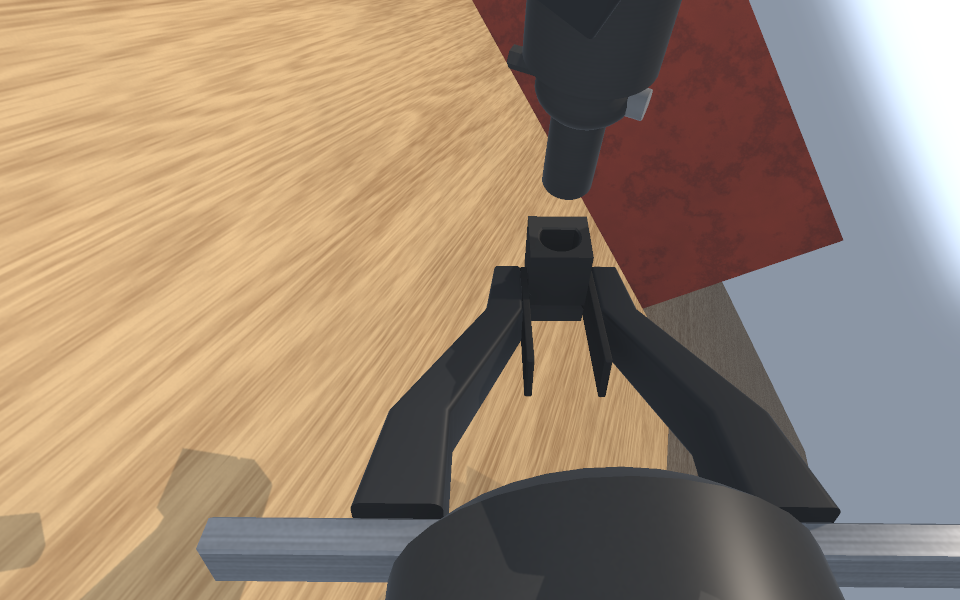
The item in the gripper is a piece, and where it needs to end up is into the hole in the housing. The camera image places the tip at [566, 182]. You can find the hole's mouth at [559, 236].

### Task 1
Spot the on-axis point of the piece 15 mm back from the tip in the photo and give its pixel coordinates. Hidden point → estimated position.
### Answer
[578, 118]
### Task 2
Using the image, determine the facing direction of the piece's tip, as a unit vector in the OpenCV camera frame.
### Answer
[-0.02, 0.54, 0.84]
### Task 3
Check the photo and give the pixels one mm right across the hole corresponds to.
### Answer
4.3
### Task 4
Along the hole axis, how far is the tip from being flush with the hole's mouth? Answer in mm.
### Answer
24.9 mm
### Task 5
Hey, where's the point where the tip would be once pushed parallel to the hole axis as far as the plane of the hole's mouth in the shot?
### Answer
[554, 274]
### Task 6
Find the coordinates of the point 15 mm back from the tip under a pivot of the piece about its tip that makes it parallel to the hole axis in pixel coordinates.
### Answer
[576, 109]
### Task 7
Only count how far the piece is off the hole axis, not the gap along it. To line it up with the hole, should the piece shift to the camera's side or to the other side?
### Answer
the other side
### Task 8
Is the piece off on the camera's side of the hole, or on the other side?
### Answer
the camera's side
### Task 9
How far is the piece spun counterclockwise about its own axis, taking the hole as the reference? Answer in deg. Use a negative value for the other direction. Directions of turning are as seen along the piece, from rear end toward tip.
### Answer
-25
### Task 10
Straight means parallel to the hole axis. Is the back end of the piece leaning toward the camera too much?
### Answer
Yes
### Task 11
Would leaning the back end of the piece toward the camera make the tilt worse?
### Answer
Yes
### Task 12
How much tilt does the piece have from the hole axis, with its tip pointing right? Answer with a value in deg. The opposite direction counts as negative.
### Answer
-2
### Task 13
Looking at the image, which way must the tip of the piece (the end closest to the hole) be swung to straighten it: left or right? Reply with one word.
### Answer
right
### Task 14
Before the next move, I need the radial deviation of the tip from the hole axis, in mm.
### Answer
12.7
